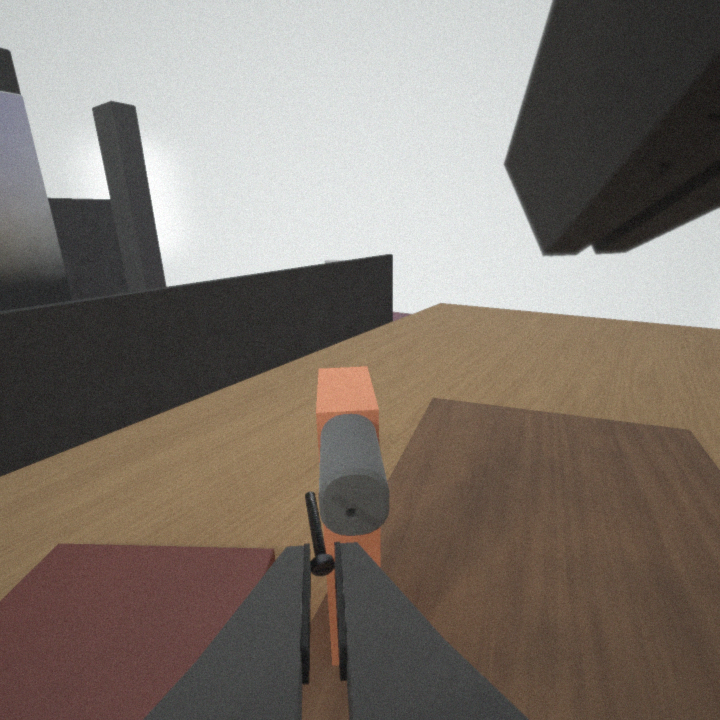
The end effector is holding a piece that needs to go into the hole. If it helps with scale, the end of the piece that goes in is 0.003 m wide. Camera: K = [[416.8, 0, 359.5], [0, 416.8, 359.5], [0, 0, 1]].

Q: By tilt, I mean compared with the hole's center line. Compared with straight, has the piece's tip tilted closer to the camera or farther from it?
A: Closer to the camera.

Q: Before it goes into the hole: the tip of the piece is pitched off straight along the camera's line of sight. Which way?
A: Toward the lens

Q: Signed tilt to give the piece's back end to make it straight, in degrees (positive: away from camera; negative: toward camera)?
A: -13°

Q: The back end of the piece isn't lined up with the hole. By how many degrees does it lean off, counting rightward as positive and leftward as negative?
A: +10°

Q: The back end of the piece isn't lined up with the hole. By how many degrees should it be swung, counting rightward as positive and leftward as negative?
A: -10°

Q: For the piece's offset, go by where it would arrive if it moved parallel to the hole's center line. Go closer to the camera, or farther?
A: Farther.

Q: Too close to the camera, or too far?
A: Too close.

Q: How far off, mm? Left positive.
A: 11.9 mm
